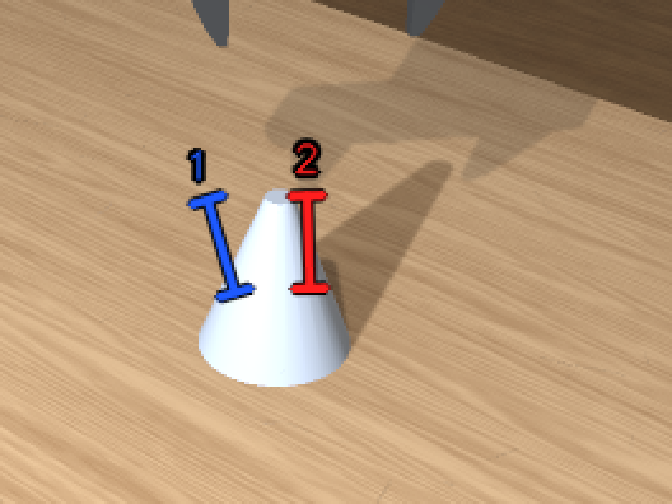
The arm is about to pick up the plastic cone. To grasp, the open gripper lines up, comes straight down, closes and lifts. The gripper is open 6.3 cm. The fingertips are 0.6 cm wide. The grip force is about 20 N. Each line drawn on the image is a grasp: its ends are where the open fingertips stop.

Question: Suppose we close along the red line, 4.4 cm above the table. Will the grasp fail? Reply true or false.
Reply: true
